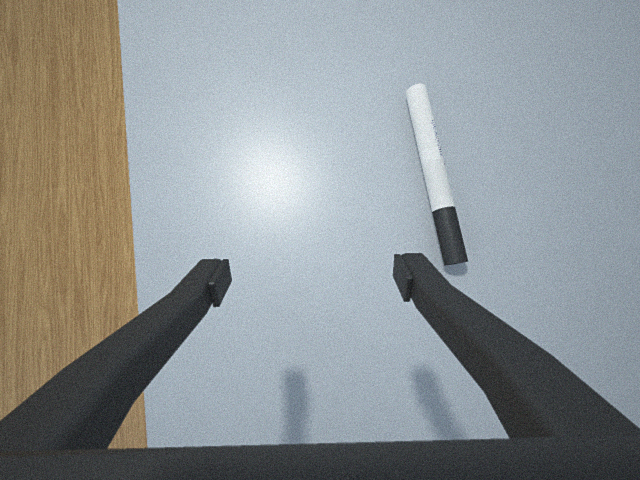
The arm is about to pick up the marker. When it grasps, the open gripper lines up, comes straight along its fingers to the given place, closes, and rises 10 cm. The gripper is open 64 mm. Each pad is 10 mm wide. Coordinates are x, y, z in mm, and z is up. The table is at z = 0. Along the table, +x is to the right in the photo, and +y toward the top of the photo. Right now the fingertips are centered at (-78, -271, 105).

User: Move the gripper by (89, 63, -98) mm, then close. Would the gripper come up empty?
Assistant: No

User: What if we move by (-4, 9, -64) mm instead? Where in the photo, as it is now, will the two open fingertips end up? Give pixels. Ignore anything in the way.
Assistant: (256, 264) and (361, 261)

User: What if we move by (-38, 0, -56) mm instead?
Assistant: (194, 279) and (305, 275)
